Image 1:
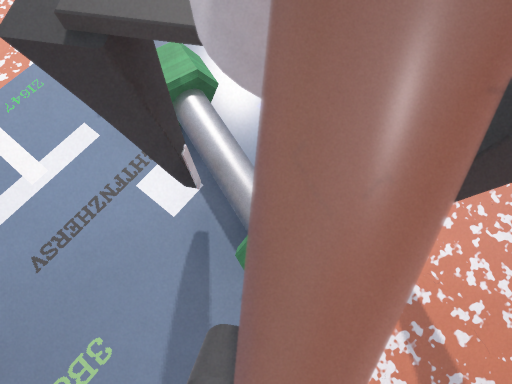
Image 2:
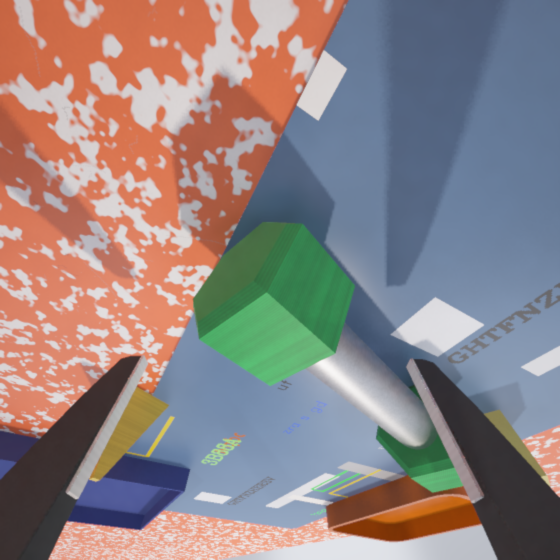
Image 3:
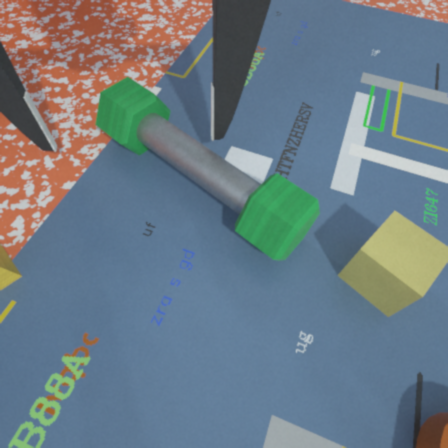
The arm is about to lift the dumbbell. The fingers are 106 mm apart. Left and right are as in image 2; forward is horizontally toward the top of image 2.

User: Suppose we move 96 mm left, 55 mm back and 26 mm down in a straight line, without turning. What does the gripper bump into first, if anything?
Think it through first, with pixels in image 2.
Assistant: Path of the gripper's tip: [277, 360] to [124, 380]
Height above the table: 24 mm to -2 mm
After 9 mm, a finger hits the dumbbell at [384, 368].
Answer: The dumbbell
